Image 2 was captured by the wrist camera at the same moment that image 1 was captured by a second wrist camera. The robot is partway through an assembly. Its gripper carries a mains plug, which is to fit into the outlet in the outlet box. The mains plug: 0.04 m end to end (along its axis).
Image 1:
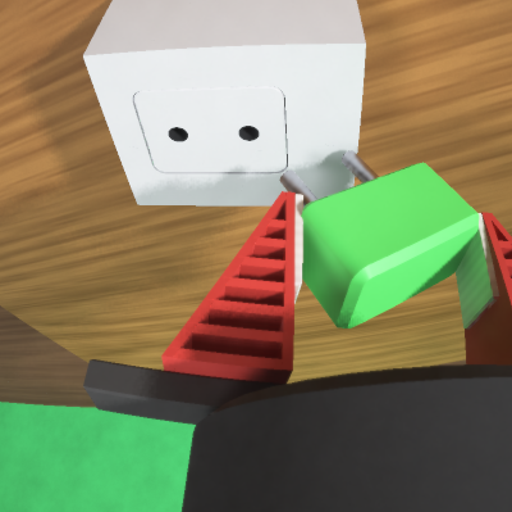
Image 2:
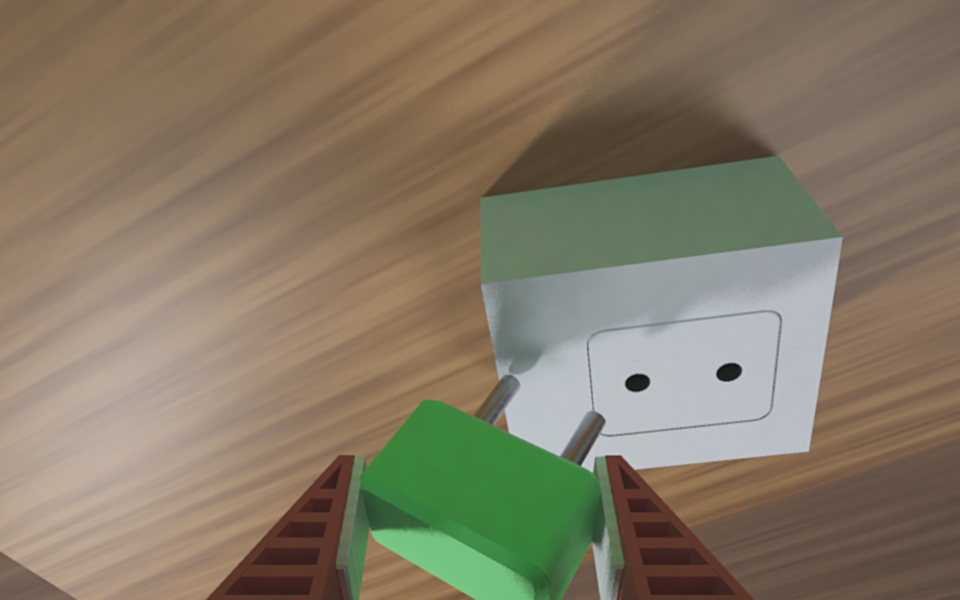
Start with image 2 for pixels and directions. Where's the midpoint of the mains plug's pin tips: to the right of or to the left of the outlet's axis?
Left
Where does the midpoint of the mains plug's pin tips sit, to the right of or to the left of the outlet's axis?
Left
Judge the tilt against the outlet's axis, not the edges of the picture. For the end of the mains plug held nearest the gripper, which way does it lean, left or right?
left
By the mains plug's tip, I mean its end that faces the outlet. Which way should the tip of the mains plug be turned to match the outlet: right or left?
Left
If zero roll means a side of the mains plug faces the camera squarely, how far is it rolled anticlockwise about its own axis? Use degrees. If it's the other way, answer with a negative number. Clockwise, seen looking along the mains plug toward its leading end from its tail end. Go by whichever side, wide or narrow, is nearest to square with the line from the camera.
19
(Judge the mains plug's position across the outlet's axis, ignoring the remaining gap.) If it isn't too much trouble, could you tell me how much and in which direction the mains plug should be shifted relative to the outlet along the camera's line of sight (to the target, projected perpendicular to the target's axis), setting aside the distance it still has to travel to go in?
8.1 mm away from the camera
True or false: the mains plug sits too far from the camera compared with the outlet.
False
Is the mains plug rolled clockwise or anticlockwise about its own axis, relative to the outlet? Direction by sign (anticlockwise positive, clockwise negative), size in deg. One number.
-9
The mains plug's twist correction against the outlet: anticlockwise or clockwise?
The twist correction is anticlockwise.
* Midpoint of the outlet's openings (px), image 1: [213, 134]
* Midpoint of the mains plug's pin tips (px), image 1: [317, 165]
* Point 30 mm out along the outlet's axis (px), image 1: [197, 226]
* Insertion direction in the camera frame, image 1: [0.13, -0.75, 0.65]
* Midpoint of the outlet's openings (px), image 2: [683, 377]
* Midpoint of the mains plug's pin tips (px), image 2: [553, 398]
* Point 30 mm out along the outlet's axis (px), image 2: [721, 492]
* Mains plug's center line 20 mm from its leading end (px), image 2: [504, 471]
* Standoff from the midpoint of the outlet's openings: 6.9 mm
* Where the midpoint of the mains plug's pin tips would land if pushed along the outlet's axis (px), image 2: [551, 375]
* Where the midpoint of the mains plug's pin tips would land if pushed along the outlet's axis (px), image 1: [317, 146]
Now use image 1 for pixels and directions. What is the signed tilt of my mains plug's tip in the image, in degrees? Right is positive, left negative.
-32°
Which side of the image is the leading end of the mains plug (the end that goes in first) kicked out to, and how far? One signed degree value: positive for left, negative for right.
32°
